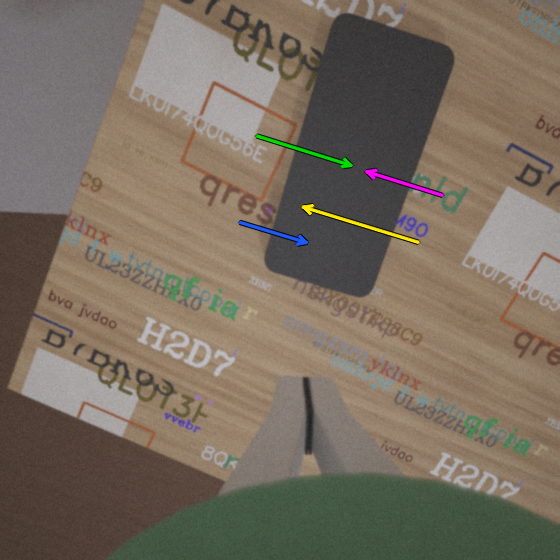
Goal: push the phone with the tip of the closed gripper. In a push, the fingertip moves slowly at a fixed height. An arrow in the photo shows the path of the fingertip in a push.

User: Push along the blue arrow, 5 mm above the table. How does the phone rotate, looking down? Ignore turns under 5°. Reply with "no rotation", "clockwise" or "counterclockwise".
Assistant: counterclockwise

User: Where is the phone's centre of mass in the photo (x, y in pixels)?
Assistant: (352, 167)
